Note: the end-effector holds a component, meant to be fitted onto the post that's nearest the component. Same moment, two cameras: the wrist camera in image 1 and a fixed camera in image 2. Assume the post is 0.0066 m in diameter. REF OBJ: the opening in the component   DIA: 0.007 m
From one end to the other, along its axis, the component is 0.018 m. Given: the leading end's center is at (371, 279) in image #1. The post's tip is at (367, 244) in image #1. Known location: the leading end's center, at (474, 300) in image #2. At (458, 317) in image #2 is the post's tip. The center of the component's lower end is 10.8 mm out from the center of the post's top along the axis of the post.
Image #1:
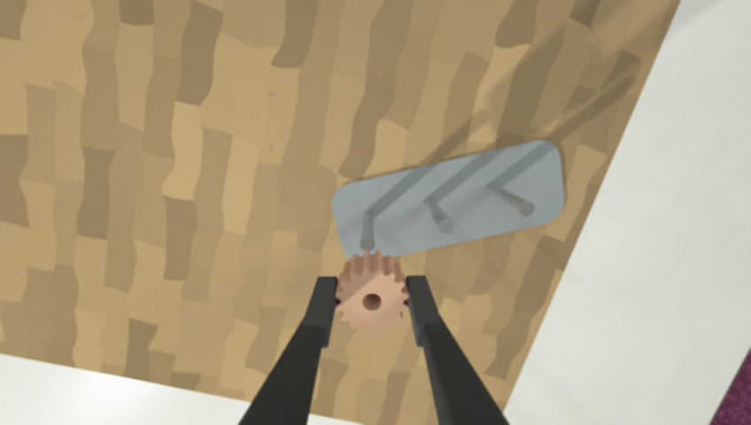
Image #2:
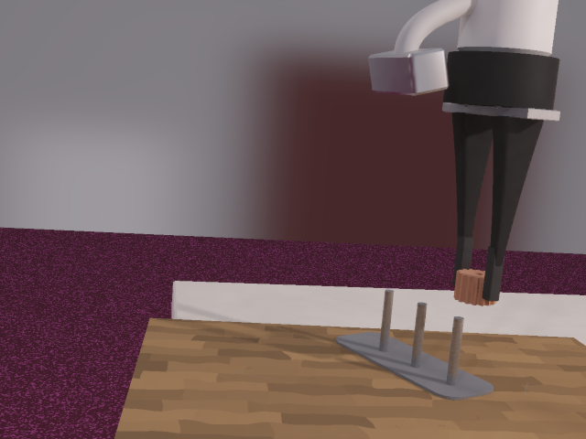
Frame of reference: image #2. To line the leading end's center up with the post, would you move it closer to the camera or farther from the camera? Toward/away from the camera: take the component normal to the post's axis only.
closer

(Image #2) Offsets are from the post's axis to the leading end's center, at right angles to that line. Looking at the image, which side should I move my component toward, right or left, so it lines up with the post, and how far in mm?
Left, 8.5 mm

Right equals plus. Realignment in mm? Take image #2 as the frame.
-8.5 mm
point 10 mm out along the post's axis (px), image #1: (367, 252)
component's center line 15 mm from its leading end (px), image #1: (372, 298)
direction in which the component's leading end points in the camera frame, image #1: [-0.01, -0.26, 0.97]
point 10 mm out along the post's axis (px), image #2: (460, 302)
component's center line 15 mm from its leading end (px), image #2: (477, 278)
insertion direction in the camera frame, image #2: [-0.08, 0.98, 0.16]
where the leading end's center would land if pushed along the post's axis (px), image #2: (472, 316)
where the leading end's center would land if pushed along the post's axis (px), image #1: (371, 268)

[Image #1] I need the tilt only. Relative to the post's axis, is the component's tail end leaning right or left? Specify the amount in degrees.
0.0 degrees

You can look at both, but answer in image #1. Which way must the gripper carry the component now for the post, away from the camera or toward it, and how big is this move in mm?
Toward the camera, 11.5 mm.

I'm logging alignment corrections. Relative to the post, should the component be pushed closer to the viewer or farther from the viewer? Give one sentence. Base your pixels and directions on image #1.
It should be pushed closer to the viewer.

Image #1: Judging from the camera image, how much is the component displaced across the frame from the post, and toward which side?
2.0 mm toward the right
